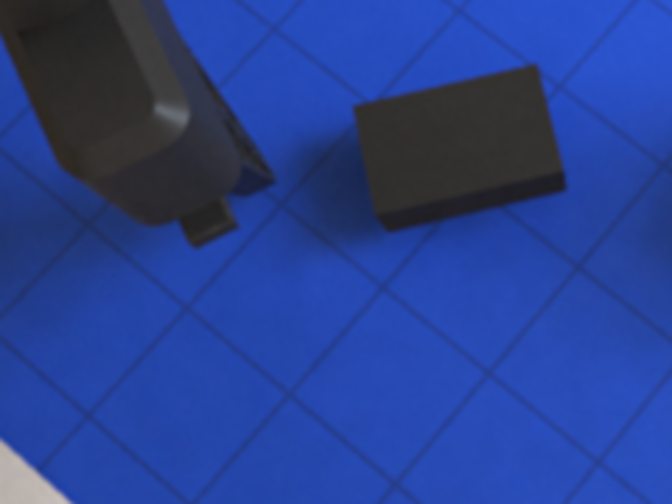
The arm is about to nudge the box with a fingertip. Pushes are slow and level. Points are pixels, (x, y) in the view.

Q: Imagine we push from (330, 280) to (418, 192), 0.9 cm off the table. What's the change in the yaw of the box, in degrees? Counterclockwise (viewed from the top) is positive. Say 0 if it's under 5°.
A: 0
